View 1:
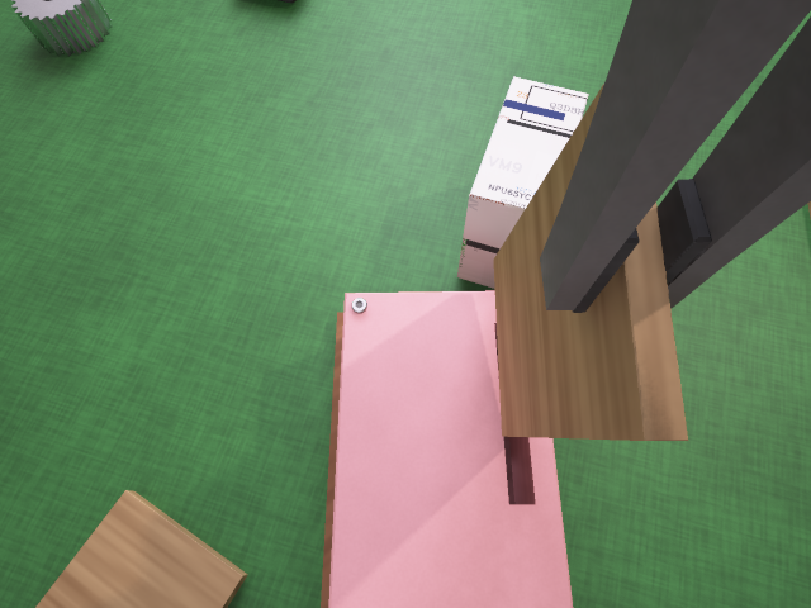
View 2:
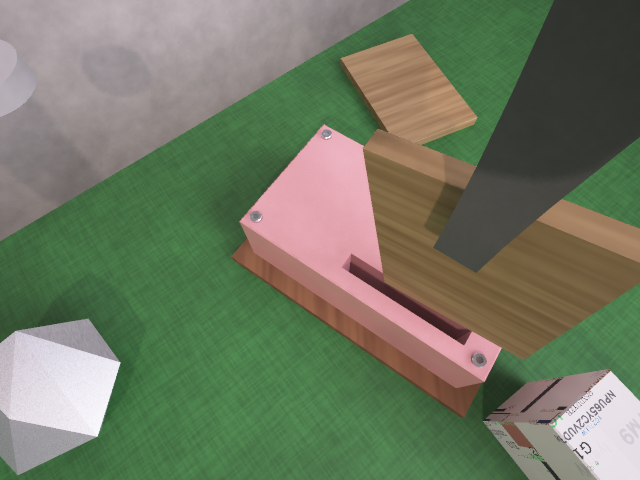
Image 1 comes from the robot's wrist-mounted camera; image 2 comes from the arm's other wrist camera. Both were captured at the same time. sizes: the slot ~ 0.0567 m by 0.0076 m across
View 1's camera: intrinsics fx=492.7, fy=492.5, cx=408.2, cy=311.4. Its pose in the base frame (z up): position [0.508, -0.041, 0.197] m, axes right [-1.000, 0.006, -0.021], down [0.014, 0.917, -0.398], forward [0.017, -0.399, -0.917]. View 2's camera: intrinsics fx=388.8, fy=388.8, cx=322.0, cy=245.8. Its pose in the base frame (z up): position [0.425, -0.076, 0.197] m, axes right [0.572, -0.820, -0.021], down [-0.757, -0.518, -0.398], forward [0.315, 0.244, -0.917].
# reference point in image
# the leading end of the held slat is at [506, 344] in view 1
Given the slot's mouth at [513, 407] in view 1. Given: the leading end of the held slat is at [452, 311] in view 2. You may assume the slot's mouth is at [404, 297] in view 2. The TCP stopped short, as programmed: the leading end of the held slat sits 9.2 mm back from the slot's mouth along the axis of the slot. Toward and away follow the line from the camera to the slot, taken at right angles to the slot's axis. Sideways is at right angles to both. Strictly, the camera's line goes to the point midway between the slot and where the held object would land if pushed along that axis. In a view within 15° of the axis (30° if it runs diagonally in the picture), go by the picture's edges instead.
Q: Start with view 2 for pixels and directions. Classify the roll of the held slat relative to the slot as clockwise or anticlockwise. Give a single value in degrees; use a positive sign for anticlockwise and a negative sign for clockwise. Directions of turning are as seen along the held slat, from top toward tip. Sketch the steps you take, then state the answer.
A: Across its tip, its midline runs from [388, 276] to [526, 352]
Matched to the slot, that would run from [388, 276] to [526, 352]
So it's rolled about 0°
Answer: 0
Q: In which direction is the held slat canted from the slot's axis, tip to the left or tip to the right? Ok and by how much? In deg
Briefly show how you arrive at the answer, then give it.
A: Tip at [452, 311]
30 mm back along its center line: [462, 284]
If it were straight, that would be at [480, 287]
The difference has a component of 17.5 px to the left
At about 3.31 px/mm, that's 17.5 / 3.31 = 5.3 mm
Its top leans asin(5.3 / 30) = 10° that way, so its tip points to the right
Answer: 10° right
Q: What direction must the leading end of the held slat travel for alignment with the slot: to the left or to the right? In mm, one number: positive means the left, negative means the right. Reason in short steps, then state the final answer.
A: Tip at [452, 311], slot at [404, 297]
Gap along the axis ≈ 9.2 mm
Pushed straight in, it lands at [445, 317]
Its miss has a component of 38.9 px to the right
Scale that way ≈ 2.51 px/mm
Offset = 38.9 / 2.51 = 15.5 mm
Answer: +15.5
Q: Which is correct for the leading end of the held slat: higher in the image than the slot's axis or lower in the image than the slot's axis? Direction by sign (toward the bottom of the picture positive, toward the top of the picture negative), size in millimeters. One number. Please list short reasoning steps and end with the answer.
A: Tip at [452, 311], slot at [404, 297]
Gap along the axis ≈ 9.2 mm
Pushed straight in, it lands at [445, 317]
Its miss has a component of 20.5 px toward the bottom of the picture
Scale that way ≈ 2.46 px/mm
Offset = 20.5 / 2.46 = 8.3 mm
Answer: +8.3
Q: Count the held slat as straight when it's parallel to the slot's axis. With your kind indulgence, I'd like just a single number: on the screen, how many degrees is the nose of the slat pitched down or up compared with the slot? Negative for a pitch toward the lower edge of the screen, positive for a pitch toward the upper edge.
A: -2°
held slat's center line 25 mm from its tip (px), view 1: [530, 327]
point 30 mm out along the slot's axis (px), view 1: [533, 381]
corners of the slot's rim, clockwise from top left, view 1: [494, 323], [517, 322], [535, 504], [509, 504]
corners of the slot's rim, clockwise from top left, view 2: [351, 253], [473, 329], [464, 345], [341, 267]
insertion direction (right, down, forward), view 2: [0.02, 0.40, 0.92]
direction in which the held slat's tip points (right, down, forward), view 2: [0.20, 0.43, 0.88]
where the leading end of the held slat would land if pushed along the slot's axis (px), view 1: [502, 353]
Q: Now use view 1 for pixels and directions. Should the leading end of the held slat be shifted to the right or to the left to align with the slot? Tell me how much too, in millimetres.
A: 11.4 mm right
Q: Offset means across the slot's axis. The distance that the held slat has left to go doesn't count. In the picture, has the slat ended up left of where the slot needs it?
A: Yes
